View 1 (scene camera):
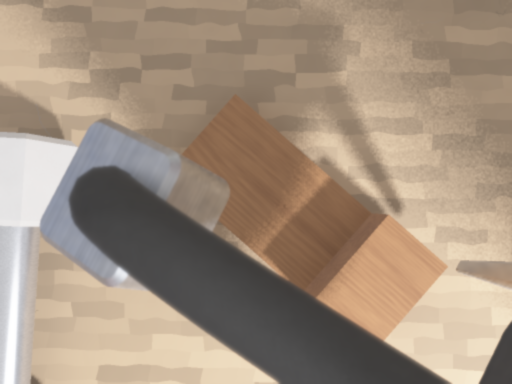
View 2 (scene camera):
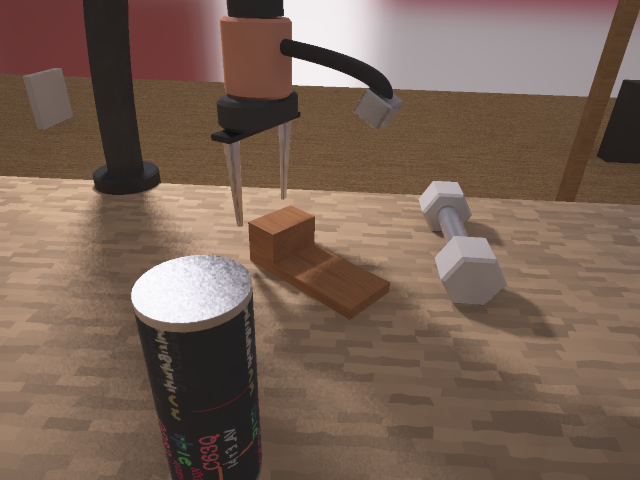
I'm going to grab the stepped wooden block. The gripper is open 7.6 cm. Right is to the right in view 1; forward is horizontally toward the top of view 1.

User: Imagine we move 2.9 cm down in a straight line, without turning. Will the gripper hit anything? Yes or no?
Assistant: No
